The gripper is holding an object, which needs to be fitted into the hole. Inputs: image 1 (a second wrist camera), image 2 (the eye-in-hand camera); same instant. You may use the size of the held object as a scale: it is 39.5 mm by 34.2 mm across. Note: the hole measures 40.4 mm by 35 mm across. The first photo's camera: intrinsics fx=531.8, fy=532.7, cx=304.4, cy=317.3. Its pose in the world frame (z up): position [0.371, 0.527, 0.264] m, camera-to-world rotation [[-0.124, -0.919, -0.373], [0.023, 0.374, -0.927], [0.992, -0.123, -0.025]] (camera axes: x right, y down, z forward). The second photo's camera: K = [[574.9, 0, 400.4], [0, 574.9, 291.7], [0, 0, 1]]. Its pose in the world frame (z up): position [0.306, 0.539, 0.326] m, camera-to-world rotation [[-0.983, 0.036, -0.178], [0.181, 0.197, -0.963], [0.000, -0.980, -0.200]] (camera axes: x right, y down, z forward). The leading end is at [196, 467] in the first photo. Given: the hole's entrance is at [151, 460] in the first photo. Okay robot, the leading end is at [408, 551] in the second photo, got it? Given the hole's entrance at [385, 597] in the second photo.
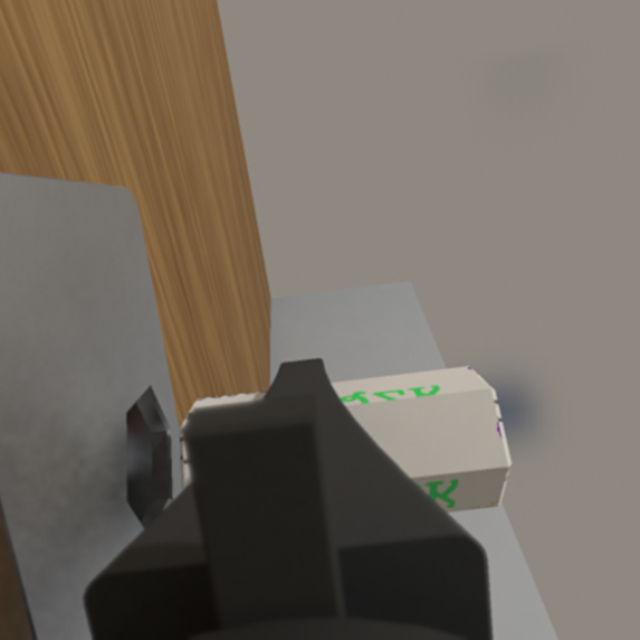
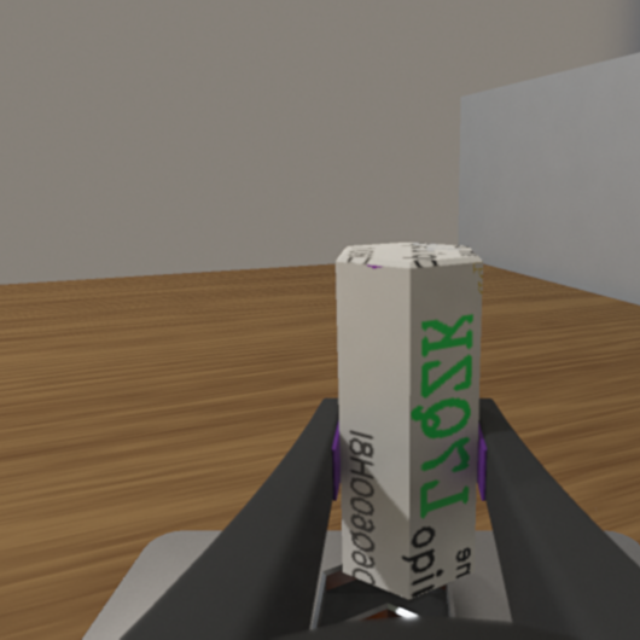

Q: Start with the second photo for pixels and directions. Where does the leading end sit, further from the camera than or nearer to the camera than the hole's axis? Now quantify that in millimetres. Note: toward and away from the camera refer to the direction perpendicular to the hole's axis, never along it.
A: 5.2 mm further

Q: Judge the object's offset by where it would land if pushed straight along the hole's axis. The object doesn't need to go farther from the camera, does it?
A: No, it doesn't.

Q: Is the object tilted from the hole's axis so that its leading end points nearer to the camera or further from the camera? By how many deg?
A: 0°

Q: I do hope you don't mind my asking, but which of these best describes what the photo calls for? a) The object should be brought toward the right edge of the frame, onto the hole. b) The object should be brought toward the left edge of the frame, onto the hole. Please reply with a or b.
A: b
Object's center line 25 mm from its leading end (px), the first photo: [281, 457]
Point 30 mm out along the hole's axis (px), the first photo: [258, 447]
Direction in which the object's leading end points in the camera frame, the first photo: [-0.99, 0.12, 0.03]
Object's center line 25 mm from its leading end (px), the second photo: [408, 469]
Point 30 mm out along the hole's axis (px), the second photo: [384, 497]
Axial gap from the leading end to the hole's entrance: 10.3 mm
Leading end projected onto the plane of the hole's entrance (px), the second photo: [407, 584]
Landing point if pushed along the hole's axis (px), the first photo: [161, 471]
